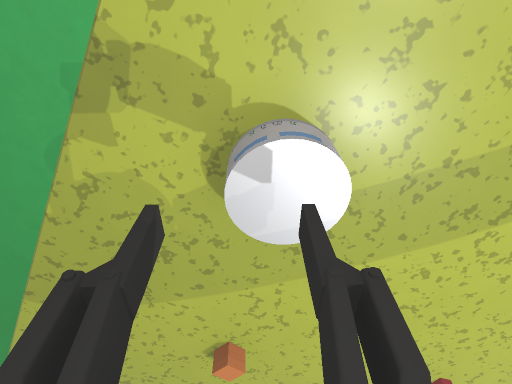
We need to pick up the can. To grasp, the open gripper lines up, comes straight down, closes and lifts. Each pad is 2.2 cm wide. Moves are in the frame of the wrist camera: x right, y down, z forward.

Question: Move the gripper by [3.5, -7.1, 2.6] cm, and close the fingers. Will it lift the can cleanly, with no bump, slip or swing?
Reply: No.

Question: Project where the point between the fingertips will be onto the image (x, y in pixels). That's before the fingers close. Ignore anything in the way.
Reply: [290, 102]
